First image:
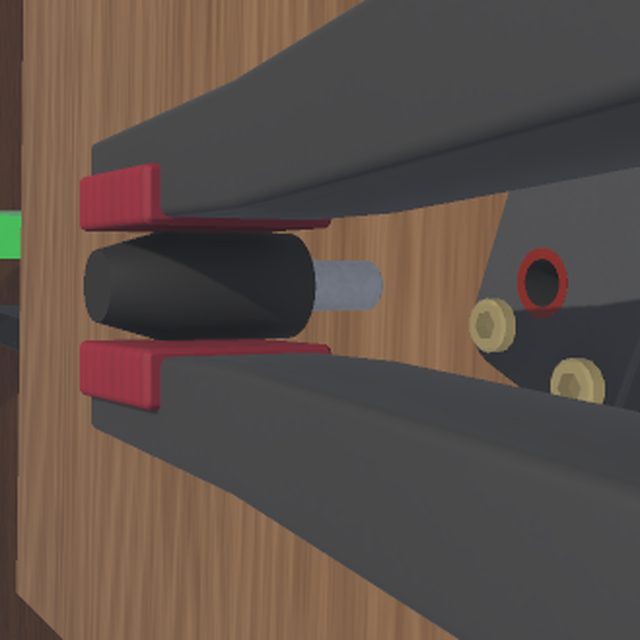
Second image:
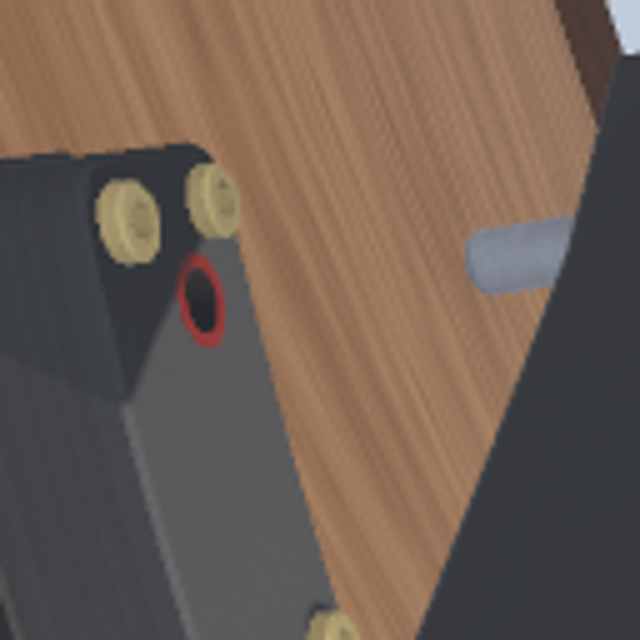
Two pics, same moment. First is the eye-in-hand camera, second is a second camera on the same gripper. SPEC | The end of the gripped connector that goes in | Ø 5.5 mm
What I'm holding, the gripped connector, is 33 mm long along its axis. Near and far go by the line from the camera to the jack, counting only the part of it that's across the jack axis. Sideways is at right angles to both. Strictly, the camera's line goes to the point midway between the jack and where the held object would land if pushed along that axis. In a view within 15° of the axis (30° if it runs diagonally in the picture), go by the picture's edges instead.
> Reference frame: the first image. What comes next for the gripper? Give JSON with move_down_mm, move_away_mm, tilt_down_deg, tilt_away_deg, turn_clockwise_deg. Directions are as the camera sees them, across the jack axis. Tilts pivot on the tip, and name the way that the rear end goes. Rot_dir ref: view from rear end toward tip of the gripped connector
{"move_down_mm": 0.0, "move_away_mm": -0.1, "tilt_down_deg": 1, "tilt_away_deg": 0, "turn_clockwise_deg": 0}
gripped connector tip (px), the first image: [373, 285]
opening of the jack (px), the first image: [541, 282]
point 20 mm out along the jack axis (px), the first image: [403, 284]
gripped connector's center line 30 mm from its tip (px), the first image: [124, 285]
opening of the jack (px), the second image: [201, 300]
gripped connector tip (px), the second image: [472, 264]
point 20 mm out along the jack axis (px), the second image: [425, 272]
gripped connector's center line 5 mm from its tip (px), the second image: [533, 255]
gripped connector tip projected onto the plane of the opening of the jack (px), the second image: [202, 299]
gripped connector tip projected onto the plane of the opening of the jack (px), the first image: [541, 282]
